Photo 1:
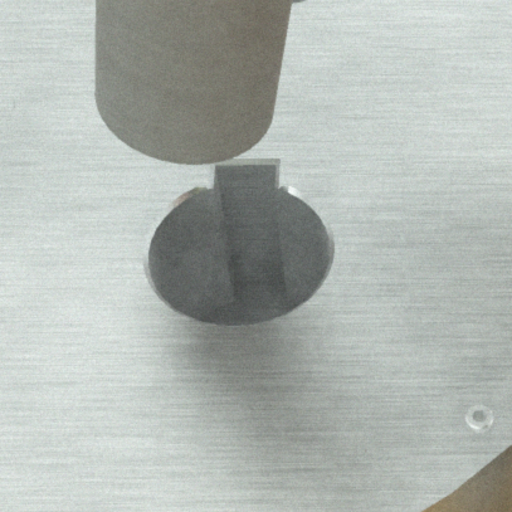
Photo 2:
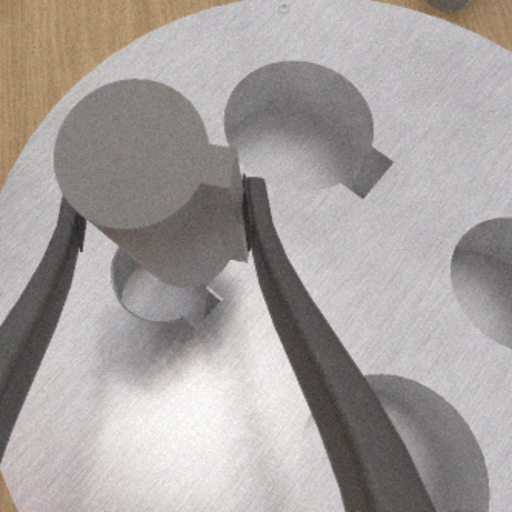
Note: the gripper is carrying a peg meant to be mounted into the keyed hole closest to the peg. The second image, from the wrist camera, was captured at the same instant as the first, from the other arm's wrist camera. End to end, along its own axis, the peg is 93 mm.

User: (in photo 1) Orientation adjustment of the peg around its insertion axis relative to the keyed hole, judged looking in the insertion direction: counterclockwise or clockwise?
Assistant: clockwise
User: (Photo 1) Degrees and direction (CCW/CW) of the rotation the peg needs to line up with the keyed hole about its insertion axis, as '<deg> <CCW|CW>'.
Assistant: 29 CW
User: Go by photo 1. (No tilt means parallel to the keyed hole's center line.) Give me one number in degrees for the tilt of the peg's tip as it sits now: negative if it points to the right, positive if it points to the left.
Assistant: +11°
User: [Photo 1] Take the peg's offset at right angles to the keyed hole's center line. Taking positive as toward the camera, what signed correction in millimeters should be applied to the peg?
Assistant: +7.5 mm
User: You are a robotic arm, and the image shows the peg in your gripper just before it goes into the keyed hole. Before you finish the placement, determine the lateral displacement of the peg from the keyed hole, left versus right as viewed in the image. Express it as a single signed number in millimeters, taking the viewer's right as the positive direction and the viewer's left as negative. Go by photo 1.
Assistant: -5.0 mm
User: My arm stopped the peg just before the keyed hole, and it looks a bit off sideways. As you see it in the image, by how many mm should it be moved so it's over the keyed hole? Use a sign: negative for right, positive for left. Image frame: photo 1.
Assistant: -5.0 mm
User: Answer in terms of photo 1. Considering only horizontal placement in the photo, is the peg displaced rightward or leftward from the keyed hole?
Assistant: It's displaced leftward.
